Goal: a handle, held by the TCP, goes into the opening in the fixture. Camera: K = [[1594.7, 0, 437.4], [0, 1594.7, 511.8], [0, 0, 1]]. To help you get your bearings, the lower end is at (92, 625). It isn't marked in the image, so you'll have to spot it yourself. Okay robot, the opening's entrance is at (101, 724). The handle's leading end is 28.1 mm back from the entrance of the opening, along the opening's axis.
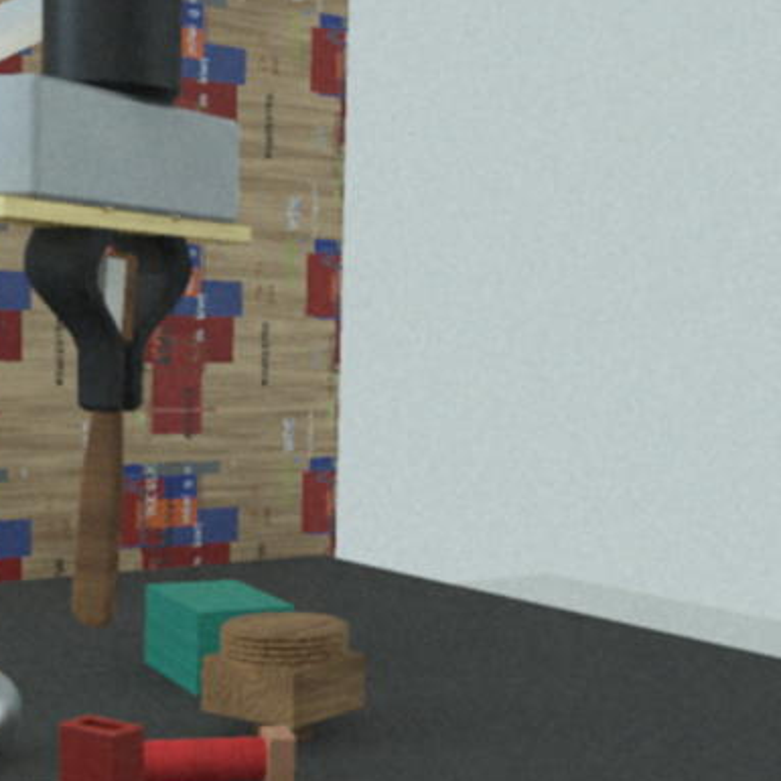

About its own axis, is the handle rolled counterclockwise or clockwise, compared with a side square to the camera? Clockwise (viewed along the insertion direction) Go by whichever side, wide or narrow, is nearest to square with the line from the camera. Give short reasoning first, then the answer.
Across its lower end, its midline runs from (80, 623) to (104, 627)
Square to the camera, that would run from (77, 624) to (107, 626)
So it's rolled about 35° clockwise
Final answer: clockwise
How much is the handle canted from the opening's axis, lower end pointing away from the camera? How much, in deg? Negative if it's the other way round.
-1
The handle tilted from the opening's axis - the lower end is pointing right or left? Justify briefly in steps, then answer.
Lower end at (92, 625)
50 mm back along its center line: (103, 461)
If it were straight, that would be at (93, 461)
The difference has a component of 10.3 px right
At about 3.4 px/mm, that's 10.3 / 3.4 = 3.0 mm
Its back end leans asin(3.0 / 50) = 3° that way, so its lower end points left
Final answer: left
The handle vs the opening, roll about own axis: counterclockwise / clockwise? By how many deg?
7 degrees counterclockwise
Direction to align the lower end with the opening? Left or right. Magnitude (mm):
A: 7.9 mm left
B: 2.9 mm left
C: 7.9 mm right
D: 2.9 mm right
D
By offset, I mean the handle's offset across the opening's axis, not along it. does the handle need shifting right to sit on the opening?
yes
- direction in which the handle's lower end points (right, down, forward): [-0.09, 0.99, 0.08]
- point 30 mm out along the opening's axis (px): (102, 626)
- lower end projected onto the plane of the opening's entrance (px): (92, 716)
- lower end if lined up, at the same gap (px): (102, 632)
